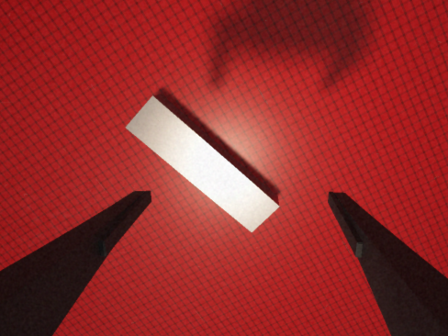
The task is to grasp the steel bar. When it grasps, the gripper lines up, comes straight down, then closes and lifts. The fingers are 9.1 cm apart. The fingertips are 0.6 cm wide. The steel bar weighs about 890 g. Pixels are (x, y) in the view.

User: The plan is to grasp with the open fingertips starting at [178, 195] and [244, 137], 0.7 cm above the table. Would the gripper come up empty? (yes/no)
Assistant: no
